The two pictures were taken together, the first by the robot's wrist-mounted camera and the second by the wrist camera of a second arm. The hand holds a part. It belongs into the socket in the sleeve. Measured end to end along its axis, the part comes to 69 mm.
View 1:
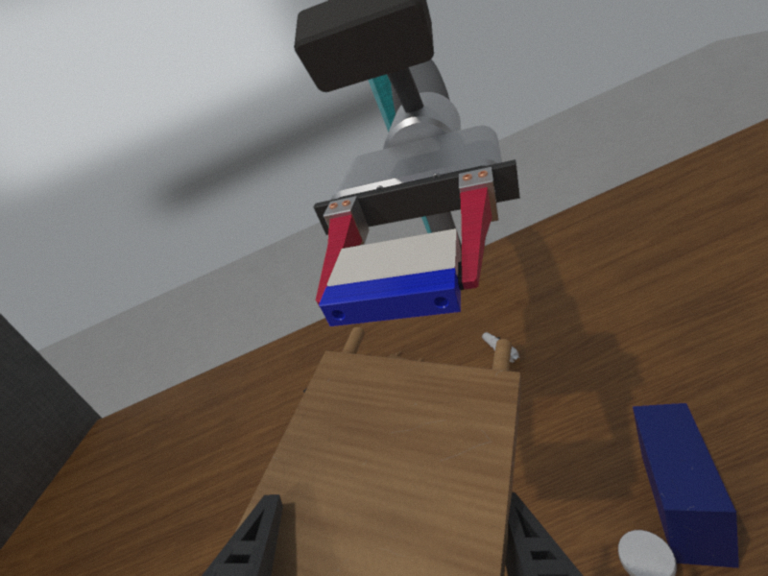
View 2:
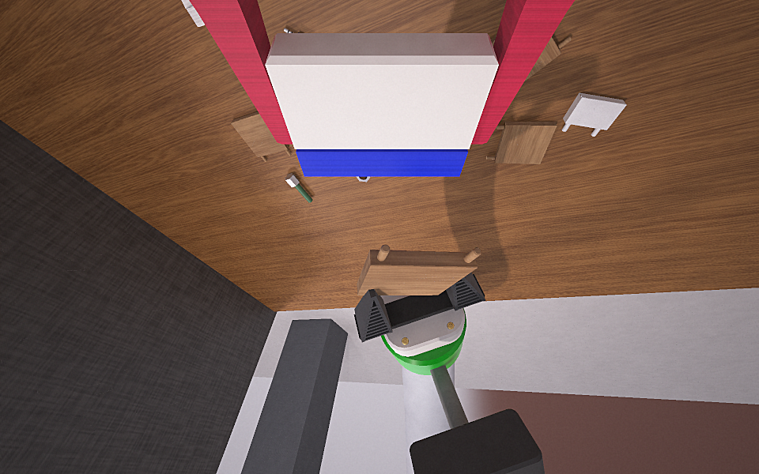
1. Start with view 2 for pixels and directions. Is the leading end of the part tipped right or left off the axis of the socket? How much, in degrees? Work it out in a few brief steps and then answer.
Leading end at (433, 249)
50 mm back along its center line: (405, 281)
If it were straight, that would be at (420, 286)
The difference has a component of 15.9 px left
At about 1.66 px/mm, that's 15.9 / 1.66 = 9.6 mm
Its back end leans asin(9.6 / 50) = 11° that way, so its leading end points right
=> 11 degrees right
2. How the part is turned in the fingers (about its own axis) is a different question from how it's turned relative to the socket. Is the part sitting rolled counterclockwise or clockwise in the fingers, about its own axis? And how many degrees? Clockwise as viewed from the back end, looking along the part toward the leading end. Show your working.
Across its leading end, its midline runs from (381, 248) to (481, 250)
Square in the fingers, that would run from (383, 261) to (477, 238)
So it's rolled about 15° counterclockwise
=> 15 degrees counterclockwise
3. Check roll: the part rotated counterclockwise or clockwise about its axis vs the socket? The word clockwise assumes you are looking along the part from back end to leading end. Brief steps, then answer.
Across its leading end, its midline runs from (381, 248) to (481, 250)
Matched to the socket, that would run from (381, 245) to (482, 253)
So it's rolled about 3° clockwise
=> Clockwise
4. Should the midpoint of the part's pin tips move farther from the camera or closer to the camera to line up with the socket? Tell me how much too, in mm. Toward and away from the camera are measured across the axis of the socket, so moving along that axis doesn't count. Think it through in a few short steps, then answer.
View 2: leading end at (433, 249), socket at (381, 164)
View 1: leading end at (426, 335), socket at (387, 309)
Let g be the gap along the axis, d the offset away from view 2's camera, and s the offset to the right in view 2
s ≈ 26.2 mm
In view 2 it looks 37.7 mm out along the axis: 0.68 g - 0.72 d + 0.12 s = 37.7
In view 1 it looks 5.2 mm out along the axis: 0.7 g + 0.58 d - 0.41 s = 5.2
Solving: g = 35.1 mm, d = -14.9 mm
=> 14.9 mm farther
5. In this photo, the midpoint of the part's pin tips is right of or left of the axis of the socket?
Right
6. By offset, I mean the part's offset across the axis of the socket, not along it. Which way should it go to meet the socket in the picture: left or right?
Left
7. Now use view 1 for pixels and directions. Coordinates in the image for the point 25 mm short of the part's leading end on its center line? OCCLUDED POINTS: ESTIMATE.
(403, 413)
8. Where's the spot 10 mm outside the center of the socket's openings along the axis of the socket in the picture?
(383, 326)
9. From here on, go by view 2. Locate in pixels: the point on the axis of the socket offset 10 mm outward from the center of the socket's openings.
(381, 181)
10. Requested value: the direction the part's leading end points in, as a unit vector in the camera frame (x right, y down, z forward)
[0.18, -0.42, -0.89]
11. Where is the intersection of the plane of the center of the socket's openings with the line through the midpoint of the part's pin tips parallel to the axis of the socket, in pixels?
(448, 204)
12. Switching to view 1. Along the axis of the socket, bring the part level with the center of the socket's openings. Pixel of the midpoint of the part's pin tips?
(433, 264)
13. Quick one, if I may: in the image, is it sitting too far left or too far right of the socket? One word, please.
right
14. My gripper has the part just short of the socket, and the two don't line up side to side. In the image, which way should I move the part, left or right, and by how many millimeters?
Left, 14.6 mm
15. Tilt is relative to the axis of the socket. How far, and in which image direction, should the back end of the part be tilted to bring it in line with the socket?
9° to the right
